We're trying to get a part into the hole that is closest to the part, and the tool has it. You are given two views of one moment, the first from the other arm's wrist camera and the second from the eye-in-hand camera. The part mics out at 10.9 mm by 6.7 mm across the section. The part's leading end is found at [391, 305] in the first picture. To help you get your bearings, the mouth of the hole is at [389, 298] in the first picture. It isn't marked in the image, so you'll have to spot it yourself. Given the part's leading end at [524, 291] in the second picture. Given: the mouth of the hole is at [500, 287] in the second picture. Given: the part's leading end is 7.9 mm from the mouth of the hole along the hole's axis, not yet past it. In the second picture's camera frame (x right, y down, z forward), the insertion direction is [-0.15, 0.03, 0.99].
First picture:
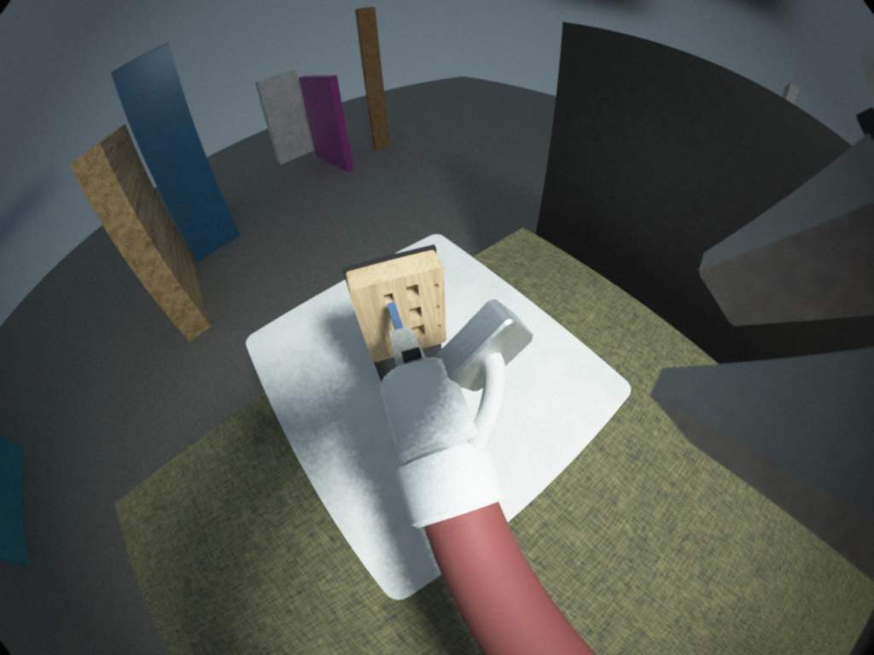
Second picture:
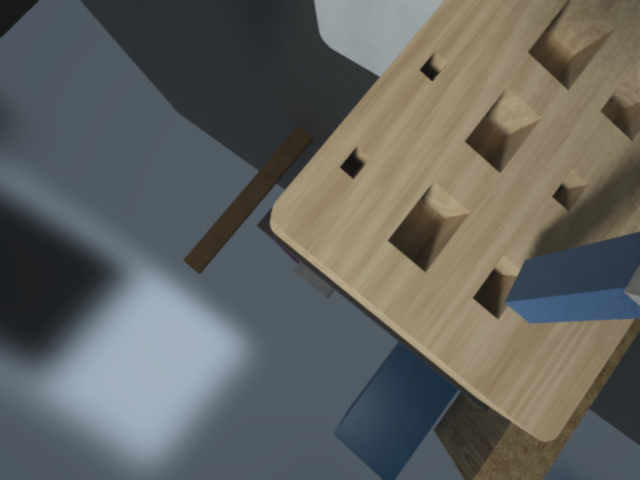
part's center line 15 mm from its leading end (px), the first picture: [396, 320]
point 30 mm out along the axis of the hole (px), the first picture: [397, 324]
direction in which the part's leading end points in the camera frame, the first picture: [-0.33, -0.86, 0.38]
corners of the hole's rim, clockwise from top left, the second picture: [503, 255], [528, 277], [498, 319], [472, 298]
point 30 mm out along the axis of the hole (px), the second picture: [630, 306]
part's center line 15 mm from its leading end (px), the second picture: [596, 280]
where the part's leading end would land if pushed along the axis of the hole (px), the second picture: [500, 287]
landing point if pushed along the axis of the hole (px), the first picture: [389, 298]
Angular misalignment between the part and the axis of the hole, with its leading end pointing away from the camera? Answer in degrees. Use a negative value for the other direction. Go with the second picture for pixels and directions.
-6
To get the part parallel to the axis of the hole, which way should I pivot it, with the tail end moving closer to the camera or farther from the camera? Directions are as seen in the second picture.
closer
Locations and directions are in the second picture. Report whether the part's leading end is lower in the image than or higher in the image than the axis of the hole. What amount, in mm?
0.1 mm lower
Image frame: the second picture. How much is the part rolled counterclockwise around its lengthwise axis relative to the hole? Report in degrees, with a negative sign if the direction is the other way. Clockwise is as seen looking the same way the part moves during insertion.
0
